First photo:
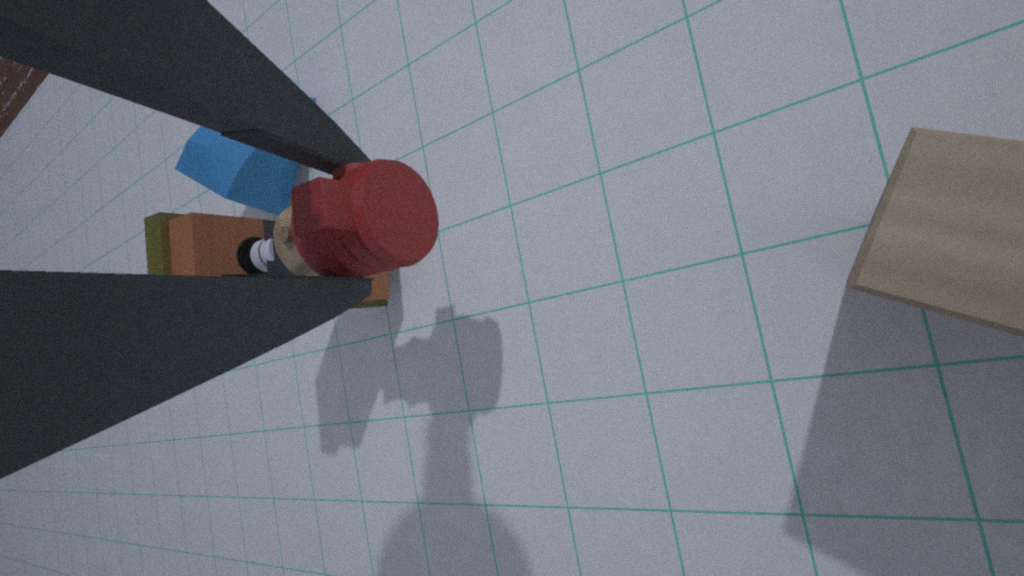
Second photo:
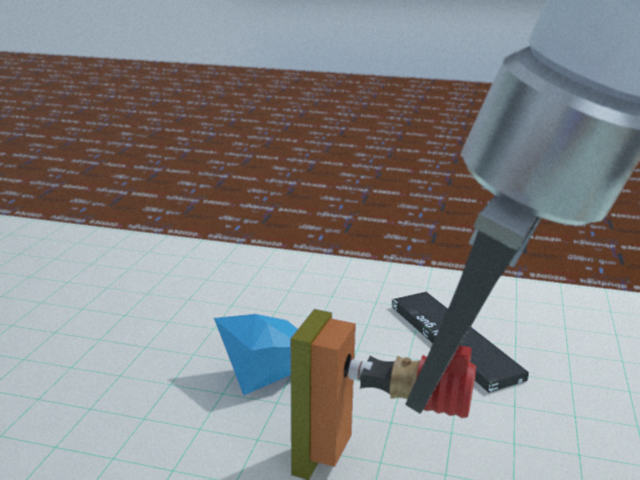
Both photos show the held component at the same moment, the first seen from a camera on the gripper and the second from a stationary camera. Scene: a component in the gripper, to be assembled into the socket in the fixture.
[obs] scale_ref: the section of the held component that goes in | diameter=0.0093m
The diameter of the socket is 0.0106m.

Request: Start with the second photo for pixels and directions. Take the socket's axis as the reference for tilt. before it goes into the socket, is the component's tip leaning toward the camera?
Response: yes
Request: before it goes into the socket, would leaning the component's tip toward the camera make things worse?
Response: yes
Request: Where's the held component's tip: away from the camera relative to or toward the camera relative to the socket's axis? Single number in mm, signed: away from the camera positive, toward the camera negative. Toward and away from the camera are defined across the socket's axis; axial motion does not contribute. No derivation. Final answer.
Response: 0.8
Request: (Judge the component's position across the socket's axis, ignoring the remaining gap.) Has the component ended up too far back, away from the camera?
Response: Yes
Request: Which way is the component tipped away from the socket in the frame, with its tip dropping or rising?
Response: dropping
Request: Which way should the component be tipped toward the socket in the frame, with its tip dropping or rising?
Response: rising
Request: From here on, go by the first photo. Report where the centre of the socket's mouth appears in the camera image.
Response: (256, 256)
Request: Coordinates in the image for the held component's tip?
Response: (265, 256)
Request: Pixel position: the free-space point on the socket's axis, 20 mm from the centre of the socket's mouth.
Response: (299, 246)
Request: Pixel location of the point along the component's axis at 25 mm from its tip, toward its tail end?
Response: (319, 238)
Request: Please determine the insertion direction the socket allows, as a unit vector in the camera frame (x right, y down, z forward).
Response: [-0.83, 0.10, 0.55]
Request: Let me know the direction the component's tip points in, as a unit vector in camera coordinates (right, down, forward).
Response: [-0.82, 0.15, 0.55]
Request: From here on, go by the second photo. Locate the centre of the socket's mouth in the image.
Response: (347, 365)
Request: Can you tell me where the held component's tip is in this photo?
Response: (351, 368)
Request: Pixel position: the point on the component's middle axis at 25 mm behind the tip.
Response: (403, 378)
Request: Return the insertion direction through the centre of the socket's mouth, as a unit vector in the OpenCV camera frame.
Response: [-0.94, -0.15, 0.31]
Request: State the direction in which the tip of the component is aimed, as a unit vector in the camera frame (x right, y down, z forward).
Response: [-0.95, -0.13, 0.27]
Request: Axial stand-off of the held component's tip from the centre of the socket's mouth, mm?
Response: 2.0 mm
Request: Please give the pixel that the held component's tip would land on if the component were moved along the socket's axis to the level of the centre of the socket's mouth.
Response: (347, 368)
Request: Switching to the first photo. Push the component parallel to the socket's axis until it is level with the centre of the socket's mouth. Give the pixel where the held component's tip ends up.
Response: (261, 257)
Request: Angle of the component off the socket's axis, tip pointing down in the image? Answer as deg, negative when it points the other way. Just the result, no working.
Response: 3
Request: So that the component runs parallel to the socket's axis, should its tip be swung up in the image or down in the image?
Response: up
